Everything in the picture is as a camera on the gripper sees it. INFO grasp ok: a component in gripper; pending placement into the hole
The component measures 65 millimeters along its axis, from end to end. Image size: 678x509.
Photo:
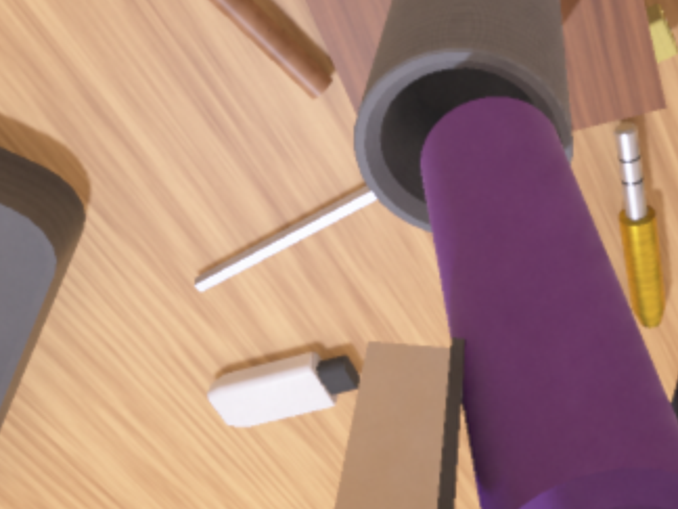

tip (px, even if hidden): [489, 152]
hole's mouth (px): [463, 151]
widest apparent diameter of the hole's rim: 170 px
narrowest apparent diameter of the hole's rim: 145 px
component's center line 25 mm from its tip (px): [521, 263]
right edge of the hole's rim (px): [547, 158]
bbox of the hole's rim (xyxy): [378, 74, 547, 219]
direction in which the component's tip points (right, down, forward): [-0.17, -0.59, 0.79]
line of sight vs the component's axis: 33 degrees
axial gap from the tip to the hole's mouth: 4 mm
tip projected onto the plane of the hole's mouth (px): [489, 138]
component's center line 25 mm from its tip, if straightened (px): [483, 263]

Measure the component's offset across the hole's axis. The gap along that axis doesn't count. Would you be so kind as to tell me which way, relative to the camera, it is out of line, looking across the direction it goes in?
Toward the camera

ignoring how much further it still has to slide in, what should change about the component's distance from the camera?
make it farther

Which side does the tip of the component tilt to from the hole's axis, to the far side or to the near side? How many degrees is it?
0 degrees
